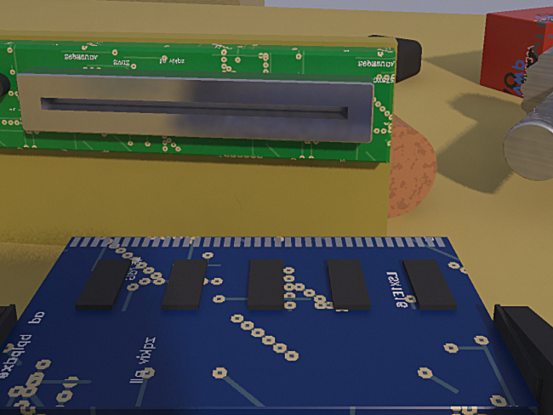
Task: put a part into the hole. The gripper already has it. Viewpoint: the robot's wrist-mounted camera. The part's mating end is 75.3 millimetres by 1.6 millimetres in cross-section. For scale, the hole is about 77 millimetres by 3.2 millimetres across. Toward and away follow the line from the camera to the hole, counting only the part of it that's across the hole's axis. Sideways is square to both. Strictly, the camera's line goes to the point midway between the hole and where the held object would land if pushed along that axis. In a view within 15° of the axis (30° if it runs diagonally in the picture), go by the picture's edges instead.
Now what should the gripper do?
Tilt the part's rear end 5 degrees left and 3 degrees away from the camera, pivoting on its leading end. Move the part 26.2 mm left and 7.1 mm toward the camera. Then guide it straight in.
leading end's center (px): (259, 239)
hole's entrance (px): (190, 108)
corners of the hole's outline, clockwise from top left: (40, 97), (347, 106), (347, 119), (42, 109)
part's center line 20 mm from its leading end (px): (256, 301)
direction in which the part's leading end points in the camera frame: [0.00, -0.27, 0.96]
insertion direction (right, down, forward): [0.10, -0.28, 0.96]
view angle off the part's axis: 30 degrees

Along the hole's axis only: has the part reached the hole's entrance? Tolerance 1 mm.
no
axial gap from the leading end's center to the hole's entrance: 30.6 mm
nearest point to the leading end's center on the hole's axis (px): (153, 156)
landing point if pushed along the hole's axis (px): (275, 176)
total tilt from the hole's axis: 6 degrees
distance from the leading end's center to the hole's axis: 27.2 mm
